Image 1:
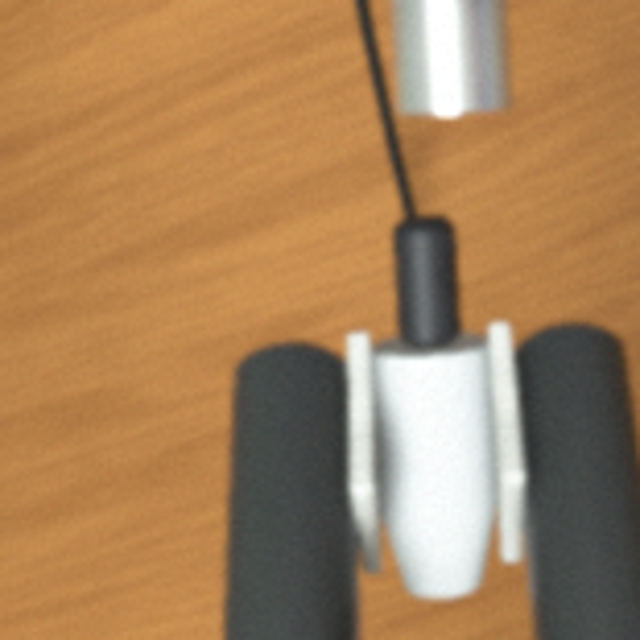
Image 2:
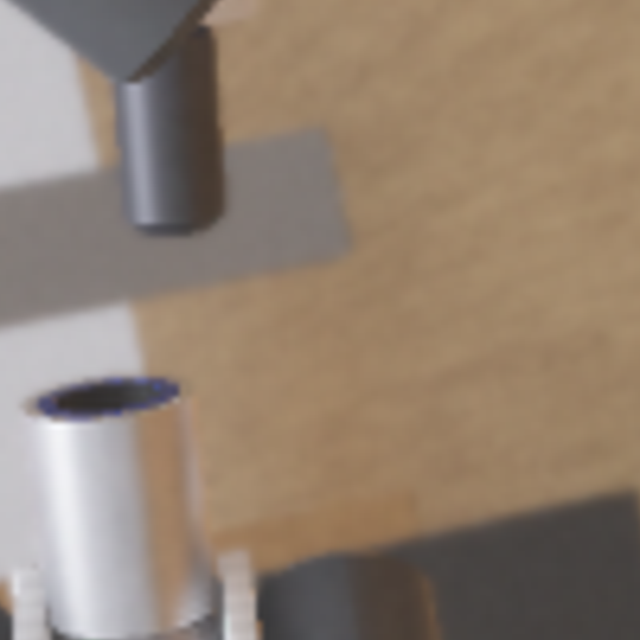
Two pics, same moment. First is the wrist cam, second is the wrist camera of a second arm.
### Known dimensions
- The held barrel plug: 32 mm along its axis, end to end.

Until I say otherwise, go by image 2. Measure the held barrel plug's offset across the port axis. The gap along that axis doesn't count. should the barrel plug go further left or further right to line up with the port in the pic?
further left
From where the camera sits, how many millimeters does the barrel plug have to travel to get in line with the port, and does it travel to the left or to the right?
4.6 mm, to the left
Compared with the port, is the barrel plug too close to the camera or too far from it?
Too close
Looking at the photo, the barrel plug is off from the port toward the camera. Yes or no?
Yes
